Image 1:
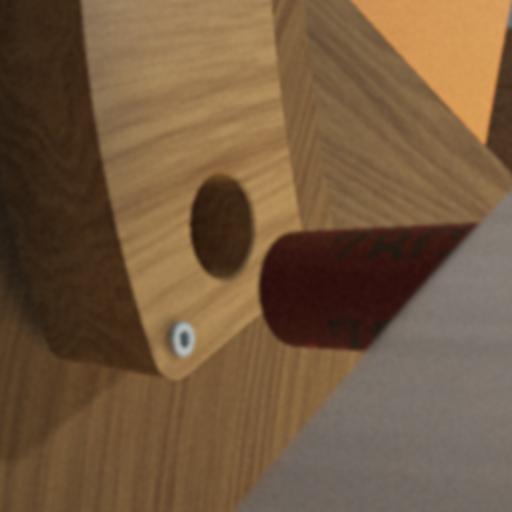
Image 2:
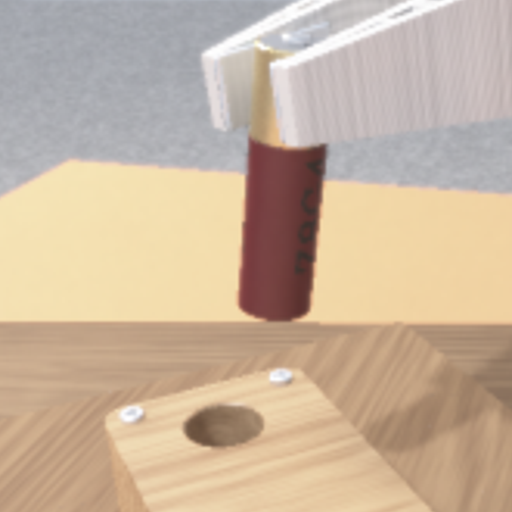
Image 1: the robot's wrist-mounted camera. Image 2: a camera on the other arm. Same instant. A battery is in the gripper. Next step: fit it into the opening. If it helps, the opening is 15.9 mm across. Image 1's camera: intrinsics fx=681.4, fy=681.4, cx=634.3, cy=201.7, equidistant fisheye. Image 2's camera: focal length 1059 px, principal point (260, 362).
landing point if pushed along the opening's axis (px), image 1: (176, 283)
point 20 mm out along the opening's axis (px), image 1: (333, 225)
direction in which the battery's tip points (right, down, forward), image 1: [-0.97, 0.06, 0.22]
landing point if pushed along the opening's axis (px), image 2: (280, 398)
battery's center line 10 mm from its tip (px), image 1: (358, 289)
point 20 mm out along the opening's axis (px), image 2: (215, 332)
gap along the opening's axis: 20.7 mm
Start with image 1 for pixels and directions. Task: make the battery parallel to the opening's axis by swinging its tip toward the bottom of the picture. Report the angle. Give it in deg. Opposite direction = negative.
-1.4
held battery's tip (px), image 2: (274, 306)
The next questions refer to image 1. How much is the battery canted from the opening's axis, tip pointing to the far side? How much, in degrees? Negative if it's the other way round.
8.3
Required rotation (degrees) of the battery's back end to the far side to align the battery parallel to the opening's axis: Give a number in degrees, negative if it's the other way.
8.3
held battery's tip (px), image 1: (295, 289)
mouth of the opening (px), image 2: (224, 424)
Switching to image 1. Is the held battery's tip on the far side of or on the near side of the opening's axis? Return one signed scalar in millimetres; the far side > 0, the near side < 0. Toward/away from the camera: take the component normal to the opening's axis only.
-11.2
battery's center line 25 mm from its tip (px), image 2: (284, 182)
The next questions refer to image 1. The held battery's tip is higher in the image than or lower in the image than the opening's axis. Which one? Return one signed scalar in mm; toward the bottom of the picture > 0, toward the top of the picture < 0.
8.4
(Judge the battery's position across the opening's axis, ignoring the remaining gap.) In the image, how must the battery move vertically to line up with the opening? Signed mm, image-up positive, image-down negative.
+8.4 mm
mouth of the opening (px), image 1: (224, 226)
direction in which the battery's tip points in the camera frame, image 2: [-0.07, 0.87, 0.49]
